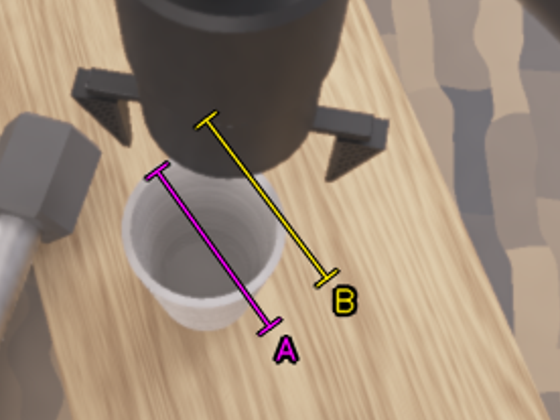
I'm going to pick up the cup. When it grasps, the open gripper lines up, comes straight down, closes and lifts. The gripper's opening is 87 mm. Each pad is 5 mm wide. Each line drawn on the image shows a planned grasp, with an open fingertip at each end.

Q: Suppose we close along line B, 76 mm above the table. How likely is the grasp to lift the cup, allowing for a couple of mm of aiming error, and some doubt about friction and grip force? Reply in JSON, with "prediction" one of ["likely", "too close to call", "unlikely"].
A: {"prediction": "unlikely"}
